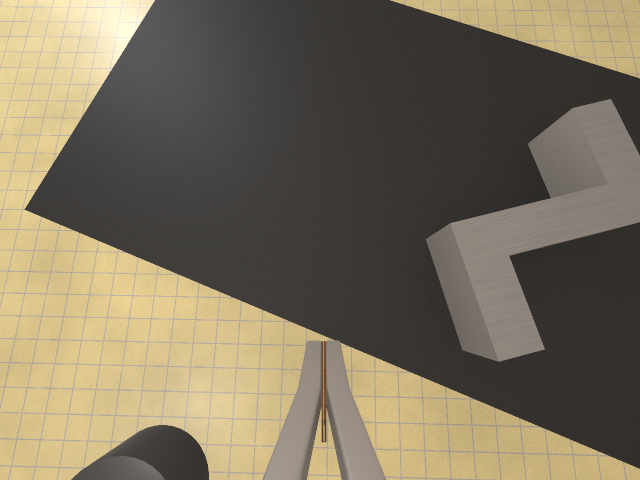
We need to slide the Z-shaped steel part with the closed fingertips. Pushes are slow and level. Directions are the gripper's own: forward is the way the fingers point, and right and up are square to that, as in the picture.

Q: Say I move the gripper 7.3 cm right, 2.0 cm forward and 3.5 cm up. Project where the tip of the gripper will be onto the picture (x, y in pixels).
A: (471, 262)

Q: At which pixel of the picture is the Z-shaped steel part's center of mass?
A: (534, 228)

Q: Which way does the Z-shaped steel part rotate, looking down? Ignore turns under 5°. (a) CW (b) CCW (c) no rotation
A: c

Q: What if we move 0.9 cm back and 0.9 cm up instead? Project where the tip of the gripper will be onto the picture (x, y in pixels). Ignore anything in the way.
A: (323, 346)

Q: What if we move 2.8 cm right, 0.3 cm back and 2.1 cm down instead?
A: (382, 391)
